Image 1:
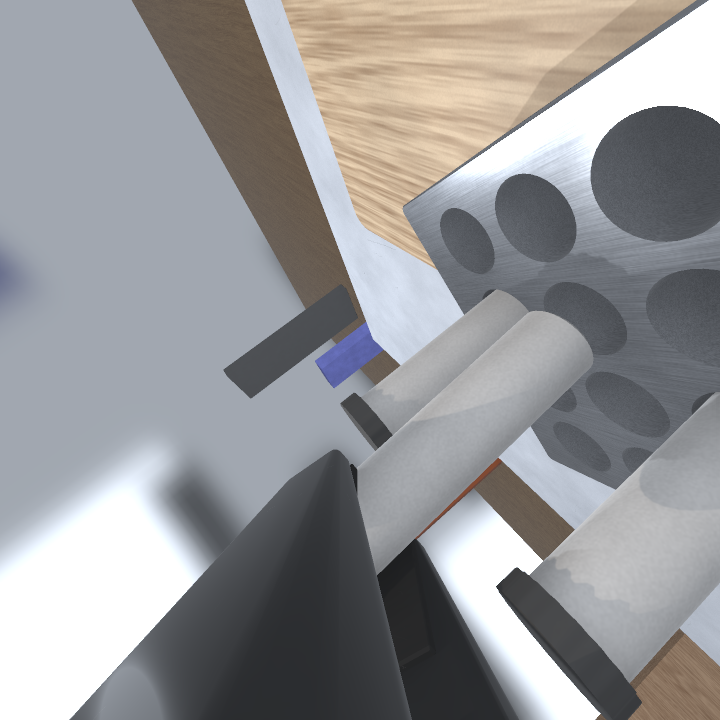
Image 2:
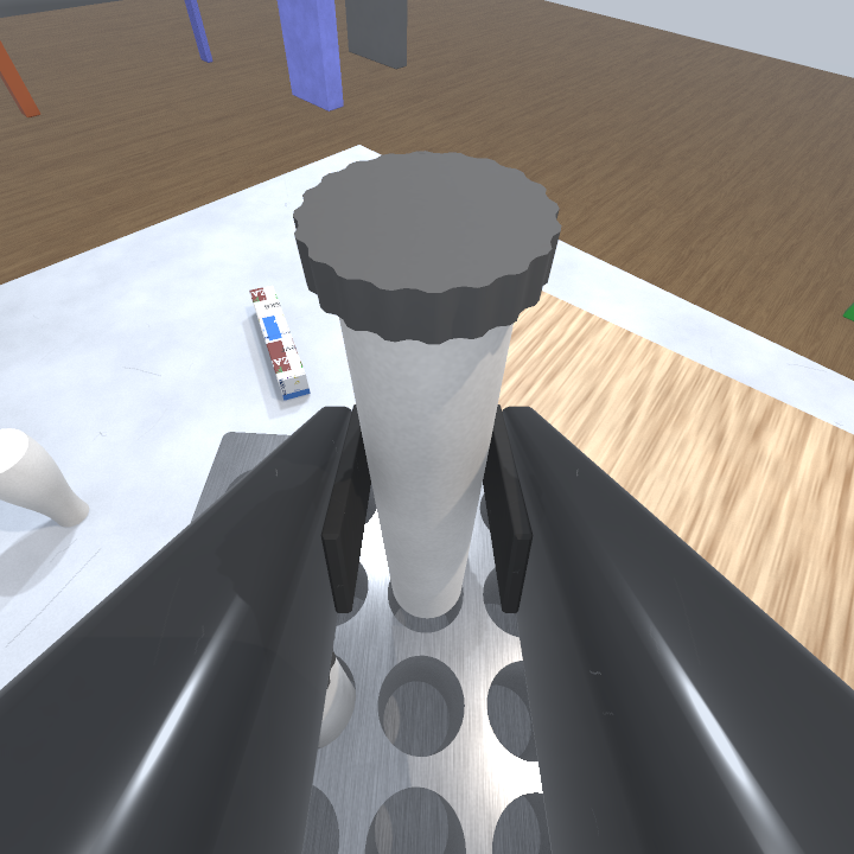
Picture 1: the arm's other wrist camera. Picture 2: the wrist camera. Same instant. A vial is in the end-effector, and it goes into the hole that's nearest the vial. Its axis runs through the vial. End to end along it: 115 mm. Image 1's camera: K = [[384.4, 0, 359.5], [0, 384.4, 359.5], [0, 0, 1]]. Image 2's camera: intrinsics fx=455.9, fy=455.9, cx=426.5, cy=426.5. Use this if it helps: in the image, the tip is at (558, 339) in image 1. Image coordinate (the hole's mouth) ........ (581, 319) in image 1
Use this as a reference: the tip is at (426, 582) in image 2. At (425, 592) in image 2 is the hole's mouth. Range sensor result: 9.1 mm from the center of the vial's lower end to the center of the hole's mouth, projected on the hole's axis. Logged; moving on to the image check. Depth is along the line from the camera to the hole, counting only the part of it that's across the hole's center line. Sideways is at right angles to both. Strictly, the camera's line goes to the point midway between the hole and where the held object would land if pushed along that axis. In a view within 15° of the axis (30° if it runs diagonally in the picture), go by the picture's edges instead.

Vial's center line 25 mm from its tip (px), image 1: (492, 400)
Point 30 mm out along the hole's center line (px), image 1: (502, 387)
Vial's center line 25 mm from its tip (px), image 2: (426, 551)
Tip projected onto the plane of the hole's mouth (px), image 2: (425, 591)
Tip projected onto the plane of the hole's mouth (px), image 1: (581, 319)
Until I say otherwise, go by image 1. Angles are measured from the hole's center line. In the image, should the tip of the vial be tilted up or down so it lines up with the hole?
down
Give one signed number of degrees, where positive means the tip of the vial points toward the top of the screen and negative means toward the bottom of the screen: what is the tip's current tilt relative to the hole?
2
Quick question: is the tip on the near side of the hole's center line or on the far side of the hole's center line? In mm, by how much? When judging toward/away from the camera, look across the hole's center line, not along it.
Far side, 0.1 mm
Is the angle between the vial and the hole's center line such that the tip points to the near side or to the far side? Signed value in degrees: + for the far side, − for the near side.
-1
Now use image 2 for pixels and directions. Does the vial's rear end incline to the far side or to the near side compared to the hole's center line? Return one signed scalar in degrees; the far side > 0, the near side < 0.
0
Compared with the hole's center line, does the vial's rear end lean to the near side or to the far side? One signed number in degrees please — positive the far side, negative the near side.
0
